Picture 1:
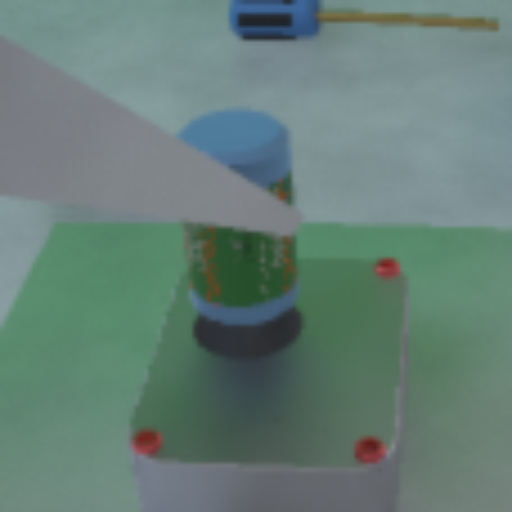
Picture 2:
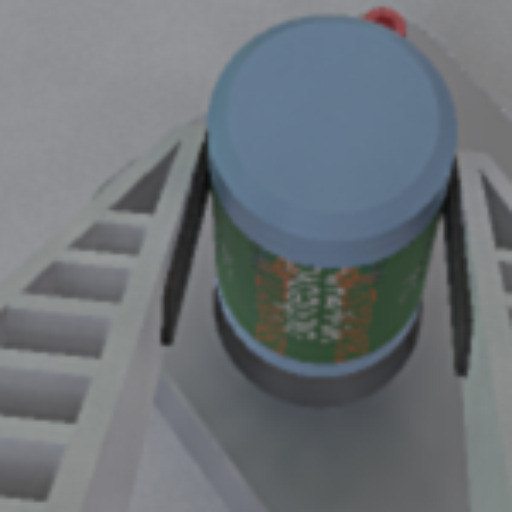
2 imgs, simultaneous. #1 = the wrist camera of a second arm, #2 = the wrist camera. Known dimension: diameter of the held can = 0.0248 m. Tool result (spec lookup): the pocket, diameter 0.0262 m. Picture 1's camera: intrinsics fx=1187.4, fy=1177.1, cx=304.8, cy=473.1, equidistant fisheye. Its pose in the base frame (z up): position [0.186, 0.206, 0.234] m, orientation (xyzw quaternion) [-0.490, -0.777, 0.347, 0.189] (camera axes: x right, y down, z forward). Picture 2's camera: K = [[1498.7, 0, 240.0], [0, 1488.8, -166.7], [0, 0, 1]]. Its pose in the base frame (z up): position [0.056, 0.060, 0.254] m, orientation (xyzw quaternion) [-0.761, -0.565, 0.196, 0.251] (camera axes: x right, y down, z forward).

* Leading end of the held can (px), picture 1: [245, 299]
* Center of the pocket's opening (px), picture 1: [248, 325]
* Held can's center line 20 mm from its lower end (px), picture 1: [239, 226]
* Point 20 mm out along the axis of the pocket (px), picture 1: [241, 254]
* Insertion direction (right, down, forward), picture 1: [0.05, 0.72, 0.69]
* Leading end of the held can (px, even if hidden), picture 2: [319, 279]
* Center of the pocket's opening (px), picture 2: [317, 301]
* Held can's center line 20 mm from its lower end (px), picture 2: [324, 212]
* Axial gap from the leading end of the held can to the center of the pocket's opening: 7.4 mm
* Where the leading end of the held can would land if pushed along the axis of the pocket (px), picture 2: [317, 300]
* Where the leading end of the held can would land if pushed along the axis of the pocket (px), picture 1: [248, 324]
